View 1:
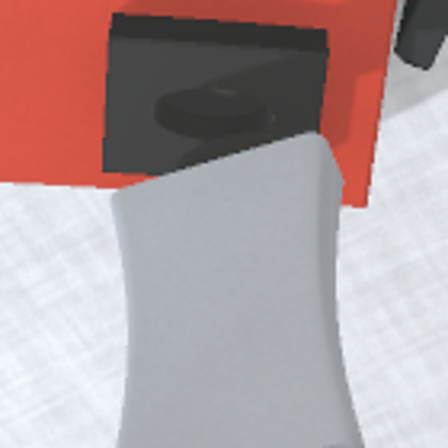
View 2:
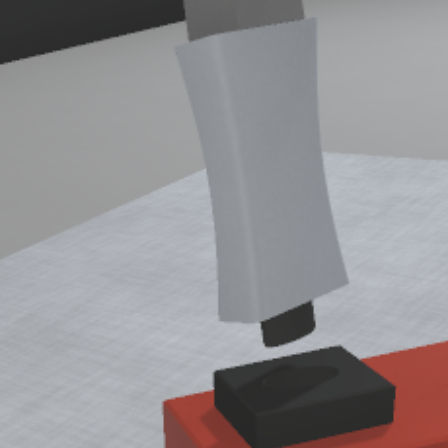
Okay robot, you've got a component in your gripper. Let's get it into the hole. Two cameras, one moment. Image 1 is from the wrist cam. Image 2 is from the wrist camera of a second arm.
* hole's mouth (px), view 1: [212, 114]
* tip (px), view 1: [224, 153]
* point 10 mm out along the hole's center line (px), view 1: [210, 156]
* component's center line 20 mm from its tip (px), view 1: [230, 283]
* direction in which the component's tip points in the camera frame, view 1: [-0.04, -0.84, 0.54]
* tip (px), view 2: [290, 337]
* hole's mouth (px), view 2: [301, 376]
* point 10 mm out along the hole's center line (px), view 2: [302, 321]
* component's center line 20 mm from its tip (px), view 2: [273, 215]
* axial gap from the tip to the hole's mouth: 7.1 mm
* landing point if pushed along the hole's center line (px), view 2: [289, 375]
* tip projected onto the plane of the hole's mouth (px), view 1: [225, 124]
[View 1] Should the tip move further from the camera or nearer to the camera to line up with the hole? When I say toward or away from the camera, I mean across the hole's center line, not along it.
nearer
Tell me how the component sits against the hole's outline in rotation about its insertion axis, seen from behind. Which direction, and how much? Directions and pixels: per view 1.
Counterclockwise, 25 degrees
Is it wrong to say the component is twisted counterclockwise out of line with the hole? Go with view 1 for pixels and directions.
No
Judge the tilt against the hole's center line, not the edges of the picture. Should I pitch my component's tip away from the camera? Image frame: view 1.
Yes.
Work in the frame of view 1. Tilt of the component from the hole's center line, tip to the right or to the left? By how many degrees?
left, 3°
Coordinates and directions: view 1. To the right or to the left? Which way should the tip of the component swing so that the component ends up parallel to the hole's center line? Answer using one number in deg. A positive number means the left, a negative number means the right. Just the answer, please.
-3
